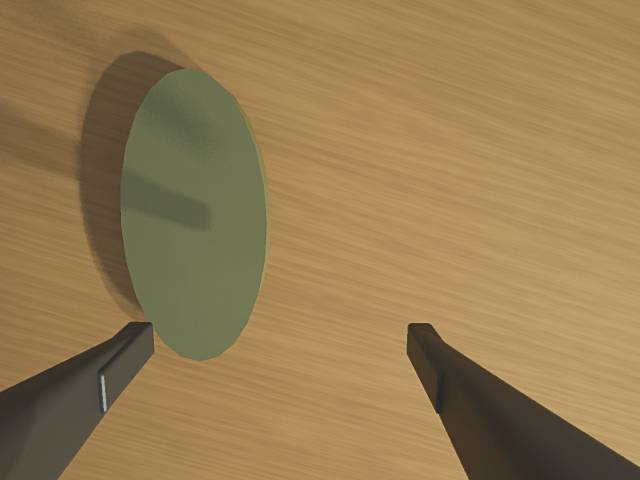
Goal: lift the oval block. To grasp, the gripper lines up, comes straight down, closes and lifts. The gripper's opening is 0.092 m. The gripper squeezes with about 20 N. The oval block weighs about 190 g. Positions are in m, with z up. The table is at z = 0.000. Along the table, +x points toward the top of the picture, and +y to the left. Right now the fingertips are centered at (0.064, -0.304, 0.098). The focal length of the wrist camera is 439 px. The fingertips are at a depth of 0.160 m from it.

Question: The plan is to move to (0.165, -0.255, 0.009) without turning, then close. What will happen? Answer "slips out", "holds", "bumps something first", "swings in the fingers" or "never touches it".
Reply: slips out
